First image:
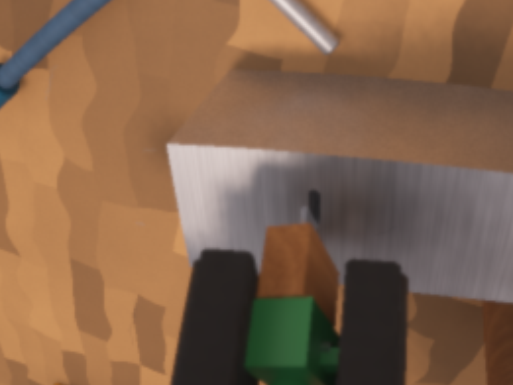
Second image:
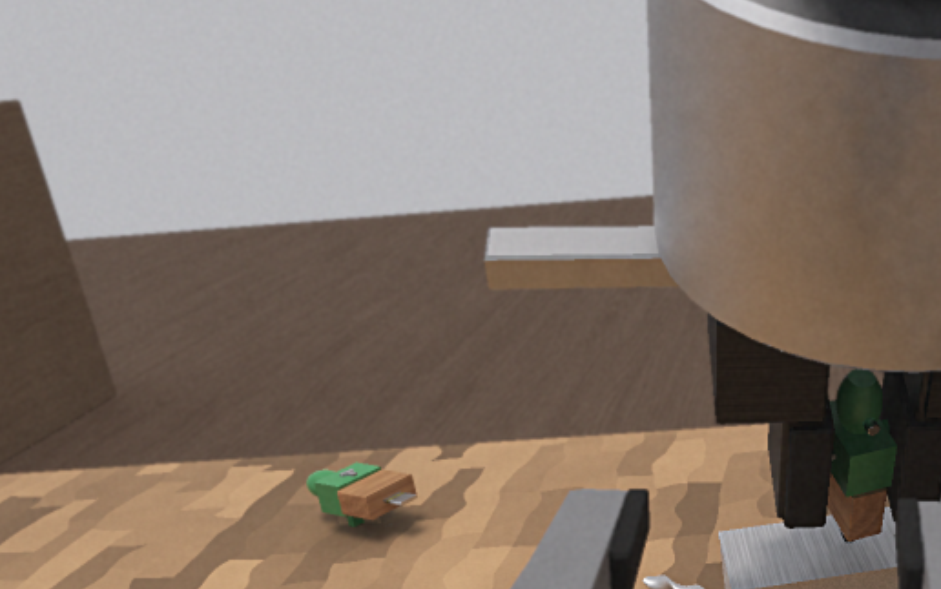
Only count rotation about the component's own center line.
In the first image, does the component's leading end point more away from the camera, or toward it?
Away
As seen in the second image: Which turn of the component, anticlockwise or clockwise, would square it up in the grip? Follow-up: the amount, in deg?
16.1 degrees clockwise
